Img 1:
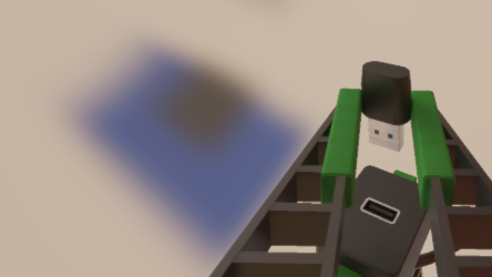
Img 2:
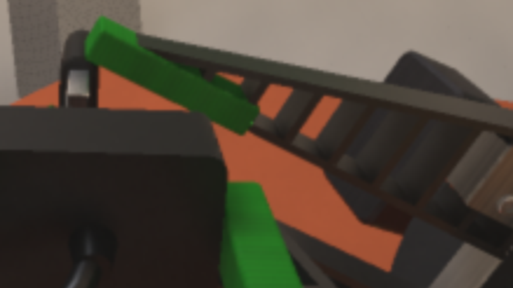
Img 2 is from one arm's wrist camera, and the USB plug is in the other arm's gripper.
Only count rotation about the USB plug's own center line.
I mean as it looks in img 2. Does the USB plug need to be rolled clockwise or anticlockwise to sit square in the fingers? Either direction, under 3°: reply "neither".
Clockwise
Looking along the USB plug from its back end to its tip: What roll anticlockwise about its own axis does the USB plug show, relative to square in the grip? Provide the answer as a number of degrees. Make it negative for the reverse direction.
-26
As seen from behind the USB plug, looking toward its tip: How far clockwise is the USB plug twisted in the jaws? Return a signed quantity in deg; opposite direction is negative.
26
